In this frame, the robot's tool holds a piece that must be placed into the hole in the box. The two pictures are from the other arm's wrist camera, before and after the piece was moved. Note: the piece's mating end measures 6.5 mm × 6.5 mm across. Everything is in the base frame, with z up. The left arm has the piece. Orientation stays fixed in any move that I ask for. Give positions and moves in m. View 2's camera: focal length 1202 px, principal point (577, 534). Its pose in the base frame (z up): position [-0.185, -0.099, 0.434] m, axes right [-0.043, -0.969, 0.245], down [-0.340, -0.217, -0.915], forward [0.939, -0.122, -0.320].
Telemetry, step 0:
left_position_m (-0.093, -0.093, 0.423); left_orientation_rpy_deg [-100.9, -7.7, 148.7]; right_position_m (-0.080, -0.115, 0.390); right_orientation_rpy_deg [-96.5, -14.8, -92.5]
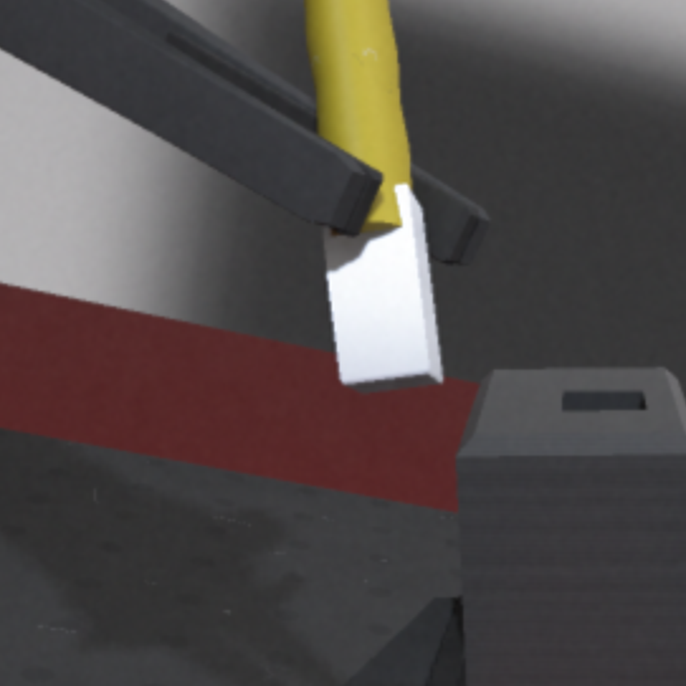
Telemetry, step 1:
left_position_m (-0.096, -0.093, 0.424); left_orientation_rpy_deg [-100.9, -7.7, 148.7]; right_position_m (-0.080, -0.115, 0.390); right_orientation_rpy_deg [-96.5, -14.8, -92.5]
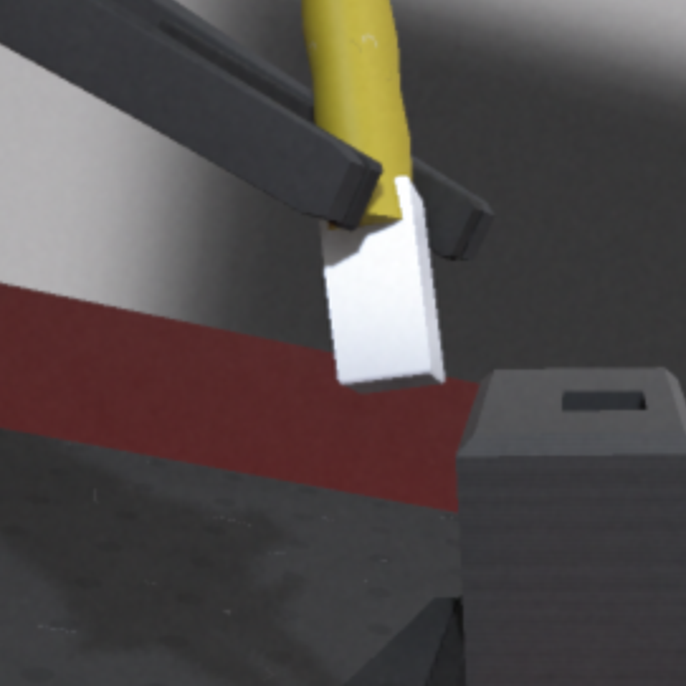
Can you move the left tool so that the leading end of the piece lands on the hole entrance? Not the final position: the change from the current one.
(0.013, -0.017, 0.000)
